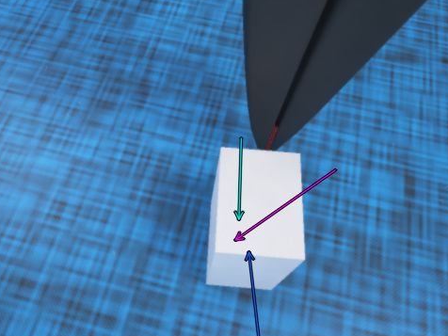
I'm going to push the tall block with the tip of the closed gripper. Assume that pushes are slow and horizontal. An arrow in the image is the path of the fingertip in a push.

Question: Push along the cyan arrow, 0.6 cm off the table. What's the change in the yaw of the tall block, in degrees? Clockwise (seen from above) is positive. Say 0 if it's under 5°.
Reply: 0
